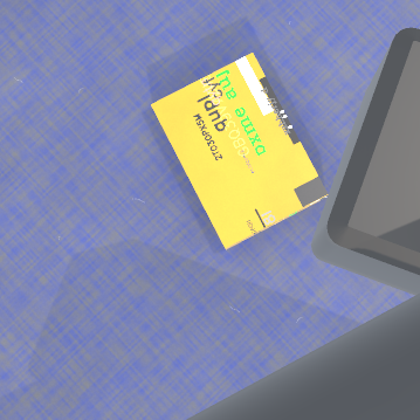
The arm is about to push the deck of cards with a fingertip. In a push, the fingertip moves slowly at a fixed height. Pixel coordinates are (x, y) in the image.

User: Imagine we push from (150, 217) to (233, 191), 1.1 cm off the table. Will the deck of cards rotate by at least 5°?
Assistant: Yes
